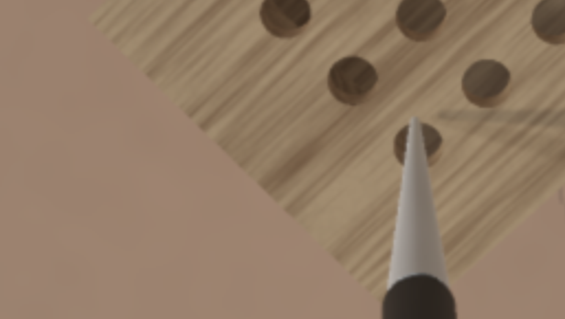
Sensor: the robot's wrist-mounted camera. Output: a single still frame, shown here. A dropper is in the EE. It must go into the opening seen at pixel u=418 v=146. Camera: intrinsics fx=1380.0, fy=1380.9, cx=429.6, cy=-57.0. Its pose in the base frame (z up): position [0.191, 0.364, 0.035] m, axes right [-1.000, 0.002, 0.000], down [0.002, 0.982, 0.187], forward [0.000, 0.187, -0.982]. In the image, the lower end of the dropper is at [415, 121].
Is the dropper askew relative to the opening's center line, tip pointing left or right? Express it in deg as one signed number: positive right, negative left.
-1
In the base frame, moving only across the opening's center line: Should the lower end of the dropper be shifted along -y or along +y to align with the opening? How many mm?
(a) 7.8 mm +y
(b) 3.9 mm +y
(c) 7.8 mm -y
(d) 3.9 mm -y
b
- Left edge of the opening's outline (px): [393, 145]
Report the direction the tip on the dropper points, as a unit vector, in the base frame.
[0.02, 0.00, -1.00]
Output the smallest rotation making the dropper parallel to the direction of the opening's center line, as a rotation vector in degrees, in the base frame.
[0, 1, 0]
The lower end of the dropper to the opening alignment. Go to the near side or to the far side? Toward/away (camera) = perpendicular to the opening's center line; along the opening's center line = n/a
Far side
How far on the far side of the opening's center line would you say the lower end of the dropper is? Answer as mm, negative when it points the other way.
-3.8
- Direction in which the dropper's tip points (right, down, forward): [-0.02, -0.18, 0.98]
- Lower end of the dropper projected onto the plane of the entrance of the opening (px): [415, 113]
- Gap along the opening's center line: 2.7 mm
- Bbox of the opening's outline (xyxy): [393, 122, 443, 170]
